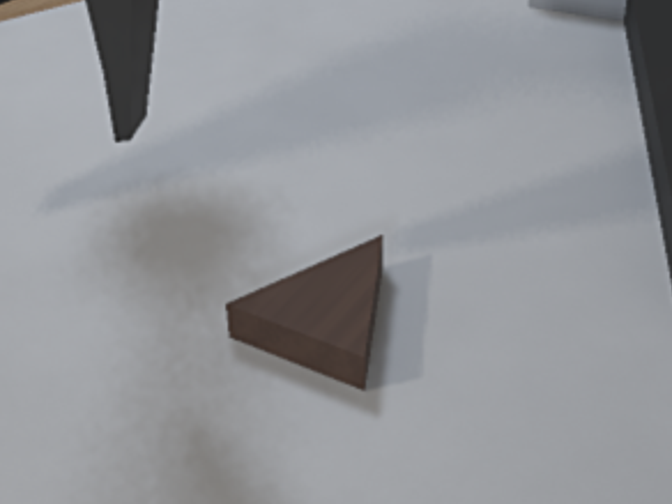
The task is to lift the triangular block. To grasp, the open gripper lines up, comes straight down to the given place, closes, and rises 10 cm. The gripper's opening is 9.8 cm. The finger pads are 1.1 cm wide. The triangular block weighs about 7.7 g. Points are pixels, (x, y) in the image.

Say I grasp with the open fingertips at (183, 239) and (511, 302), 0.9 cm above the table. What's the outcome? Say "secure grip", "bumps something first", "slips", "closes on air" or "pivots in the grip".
secure grip
